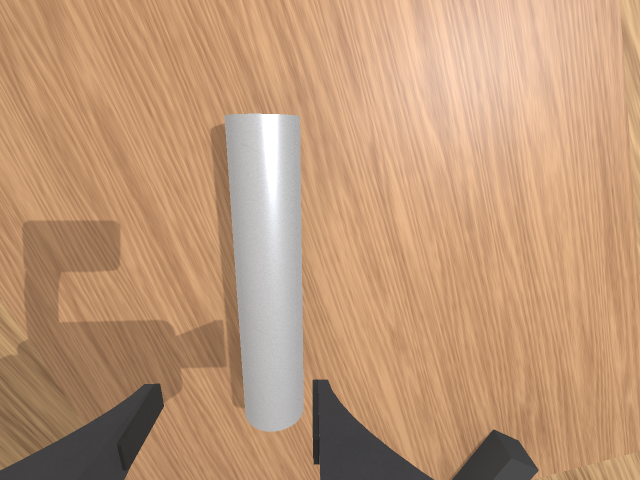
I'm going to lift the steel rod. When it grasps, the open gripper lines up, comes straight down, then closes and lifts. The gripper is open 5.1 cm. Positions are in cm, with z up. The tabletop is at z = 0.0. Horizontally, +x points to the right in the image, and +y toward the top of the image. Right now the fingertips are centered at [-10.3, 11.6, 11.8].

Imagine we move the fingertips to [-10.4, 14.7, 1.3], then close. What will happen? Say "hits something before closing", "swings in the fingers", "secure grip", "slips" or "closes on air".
swings in the fingers

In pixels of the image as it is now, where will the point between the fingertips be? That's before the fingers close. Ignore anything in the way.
[268, 228]

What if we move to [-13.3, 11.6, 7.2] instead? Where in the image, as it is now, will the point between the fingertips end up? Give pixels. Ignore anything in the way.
[193, 323]

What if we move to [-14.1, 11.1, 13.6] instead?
[95, 452]
